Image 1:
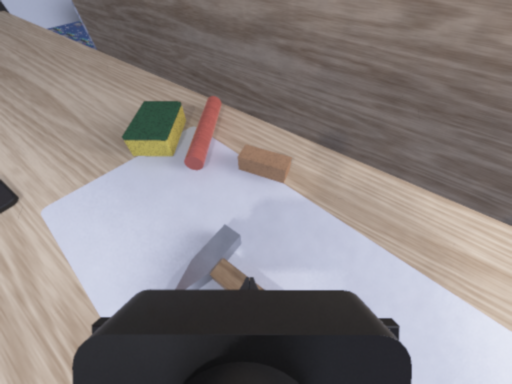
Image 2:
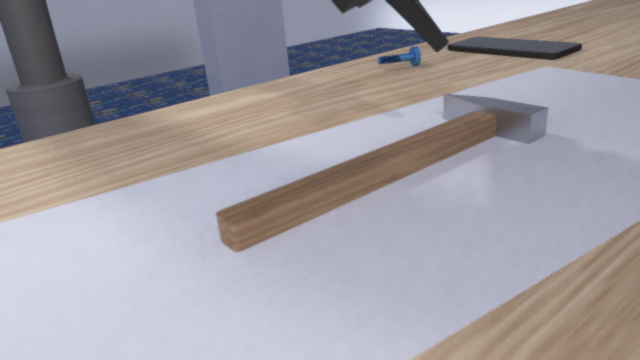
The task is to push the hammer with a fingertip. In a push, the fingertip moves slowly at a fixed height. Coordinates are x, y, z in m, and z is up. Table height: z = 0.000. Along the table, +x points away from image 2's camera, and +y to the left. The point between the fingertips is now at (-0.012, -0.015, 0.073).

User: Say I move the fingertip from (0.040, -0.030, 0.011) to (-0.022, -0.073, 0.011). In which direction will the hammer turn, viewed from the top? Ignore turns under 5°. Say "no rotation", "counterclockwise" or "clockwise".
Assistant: clockwise
